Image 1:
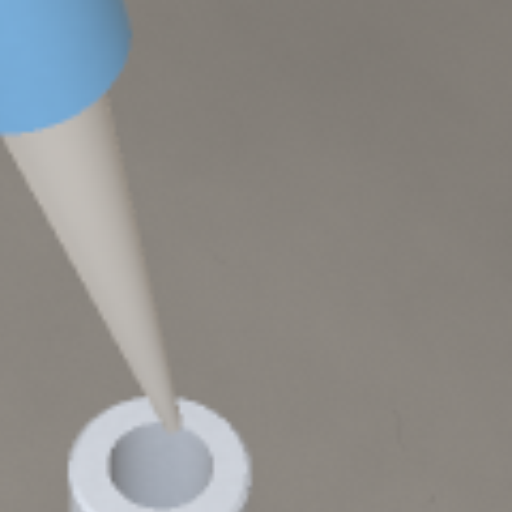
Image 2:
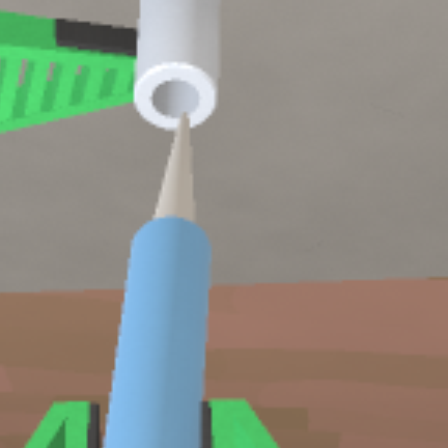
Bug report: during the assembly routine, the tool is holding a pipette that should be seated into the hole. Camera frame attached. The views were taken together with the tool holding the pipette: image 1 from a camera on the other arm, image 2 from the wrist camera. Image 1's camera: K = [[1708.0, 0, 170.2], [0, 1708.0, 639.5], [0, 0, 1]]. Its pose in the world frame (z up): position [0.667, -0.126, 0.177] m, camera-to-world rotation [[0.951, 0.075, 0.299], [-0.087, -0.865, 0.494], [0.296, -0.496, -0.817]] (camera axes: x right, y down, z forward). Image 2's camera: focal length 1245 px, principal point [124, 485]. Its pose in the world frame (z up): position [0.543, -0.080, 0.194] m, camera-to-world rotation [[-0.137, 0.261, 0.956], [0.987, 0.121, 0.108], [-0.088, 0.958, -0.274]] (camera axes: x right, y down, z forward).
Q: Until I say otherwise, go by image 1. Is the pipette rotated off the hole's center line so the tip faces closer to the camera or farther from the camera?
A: farther
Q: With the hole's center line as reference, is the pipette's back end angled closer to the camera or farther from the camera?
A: closer
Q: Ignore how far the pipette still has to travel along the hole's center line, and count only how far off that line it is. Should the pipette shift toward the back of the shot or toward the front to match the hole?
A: Toward the front
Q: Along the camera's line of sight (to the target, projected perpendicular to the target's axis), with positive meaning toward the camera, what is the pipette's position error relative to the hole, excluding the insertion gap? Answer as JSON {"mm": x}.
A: {"mm": -2}
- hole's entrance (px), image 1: [160, 465]
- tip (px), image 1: [173, 425]
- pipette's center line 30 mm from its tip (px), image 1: [53, 114]
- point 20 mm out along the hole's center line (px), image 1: [167, 258]
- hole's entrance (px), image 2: [175, 99]
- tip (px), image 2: [184, 116]
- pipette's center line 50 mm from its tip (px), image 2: [163, 326]
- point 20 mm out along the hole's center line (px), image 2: [170, 200]
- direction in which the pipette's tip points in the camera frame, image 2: [0.08, -0.70, 0.71]
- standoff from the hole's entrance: 2 mm
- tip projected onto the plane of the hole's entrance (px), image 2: [185, 105]
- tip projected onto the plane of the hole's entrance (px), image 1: [172, 445]
